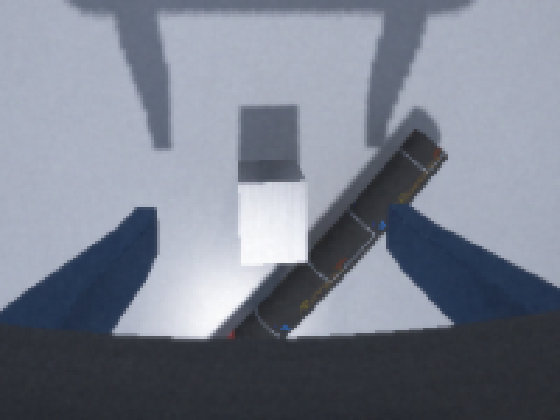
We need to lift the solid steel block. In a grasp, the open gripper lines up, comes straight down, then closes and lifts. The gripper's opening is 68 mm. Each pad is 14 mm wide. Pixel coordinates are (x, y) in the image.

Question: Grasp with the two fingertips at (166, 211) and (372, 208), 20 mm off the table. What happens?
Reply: It's held firmly, and lifts cleanly.
